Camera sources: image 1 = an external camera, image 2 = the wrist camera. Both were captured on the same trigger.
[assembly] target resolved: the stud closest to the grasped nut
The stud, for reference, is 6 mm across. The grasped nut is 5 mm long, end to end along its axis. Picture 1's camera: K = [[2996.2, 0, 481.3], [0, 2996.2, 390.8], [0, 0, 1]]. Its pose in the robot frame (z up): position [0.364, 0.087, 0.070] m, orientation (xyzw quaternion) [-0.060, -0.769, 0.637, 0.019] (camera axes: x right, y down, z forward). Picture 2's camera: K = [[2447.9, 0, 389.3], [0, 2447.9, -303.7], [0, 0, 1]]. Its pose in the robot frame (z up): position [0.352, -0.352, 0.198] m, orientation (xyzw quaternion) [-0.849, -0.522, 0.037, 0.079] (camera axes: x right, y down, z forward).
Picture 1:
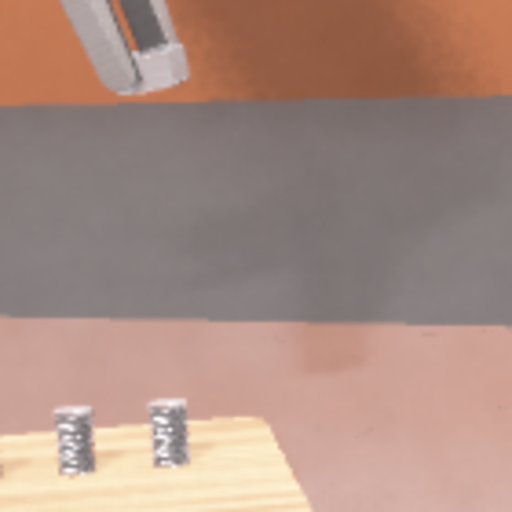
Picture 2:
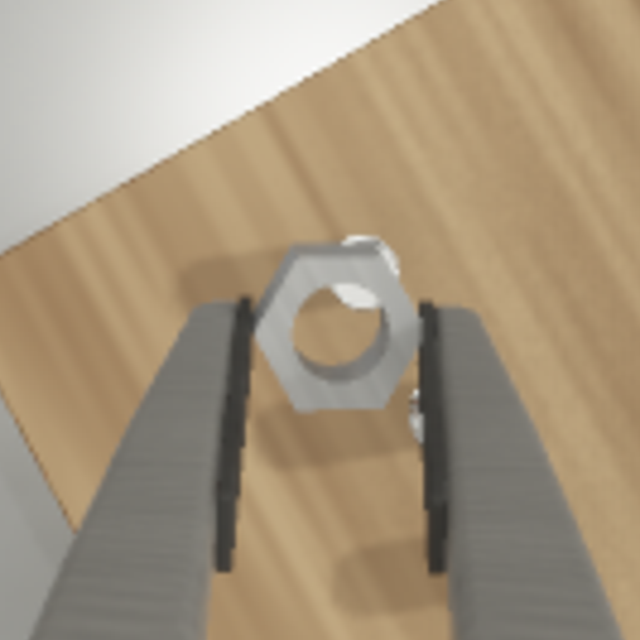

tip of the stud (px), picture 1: [167, 401]
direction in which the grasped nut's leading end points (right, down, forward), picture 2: [-0.12, 0.05, 0.99]
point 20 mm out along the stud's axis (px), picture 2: [366, 290]
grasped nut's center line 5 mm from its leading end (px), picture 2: [340, 332]
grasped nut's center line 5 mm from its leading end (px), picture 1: [146, 53]
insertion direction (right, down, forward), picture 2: [-0.02, 0.17, 0.98]
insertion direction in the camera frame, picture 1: [0.05, 0.98, 0.19]

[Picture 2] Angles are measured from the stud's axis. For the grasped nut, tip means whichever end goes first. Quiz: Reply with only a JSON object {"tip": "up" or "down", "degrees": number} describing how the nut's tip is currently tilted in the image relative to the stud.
{"tip": "up", "degrees": 7.1}
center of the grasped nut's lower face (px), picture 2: [332, 316]
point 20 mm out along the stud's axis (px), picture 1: [158, 269]
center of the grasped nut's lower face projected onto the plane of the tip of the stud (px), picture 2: [334, 274]
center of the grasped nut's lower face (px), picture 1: [153, 86]

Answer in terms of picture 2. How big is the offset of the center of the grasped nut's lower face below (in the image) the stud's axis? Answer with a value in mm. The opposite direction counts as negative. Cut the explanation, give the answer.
-0.1
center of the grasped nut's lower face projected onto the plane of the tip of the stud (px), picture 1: [175, 398]
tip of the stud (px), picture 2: [364, 275]
